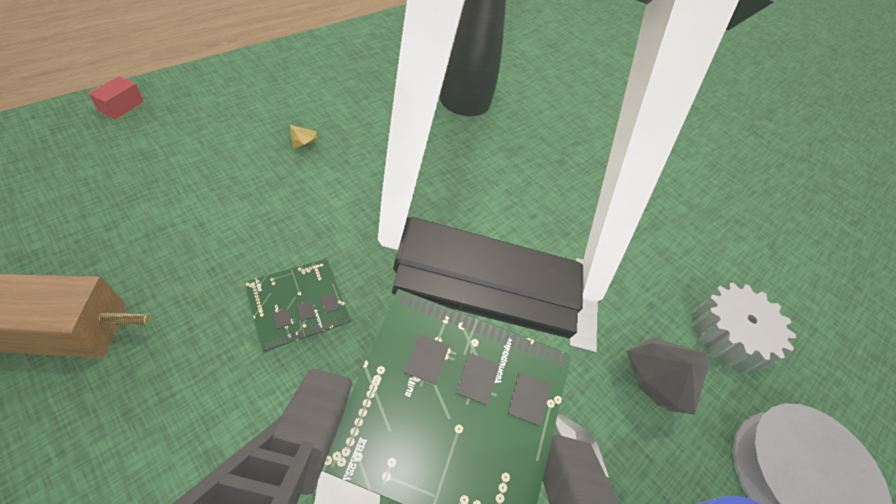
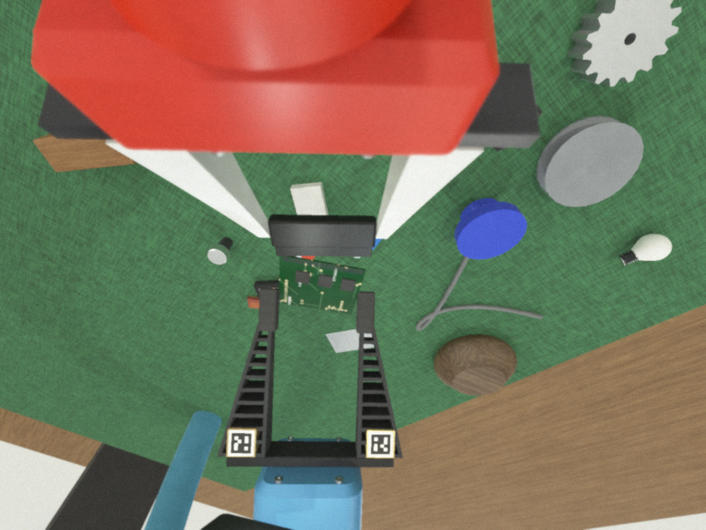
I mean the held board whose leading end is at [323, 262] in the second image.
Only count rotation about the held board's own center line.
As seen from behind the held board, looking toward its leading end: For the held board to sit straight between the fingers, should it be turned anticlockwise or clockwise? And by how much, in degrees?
Clockwise, 4.7°

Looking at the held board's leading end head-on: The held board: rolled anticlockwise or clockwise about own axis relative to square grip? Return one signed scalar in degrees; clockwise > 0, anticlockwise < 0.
4.7

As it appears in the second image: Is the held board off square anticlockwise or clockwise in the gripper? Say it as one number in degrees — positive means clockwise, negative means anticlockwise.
4.7

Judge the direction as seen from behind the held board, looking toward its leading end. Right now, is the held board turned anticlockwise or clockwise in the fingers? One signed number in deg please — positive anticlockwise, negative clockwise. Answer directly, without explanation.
4.7
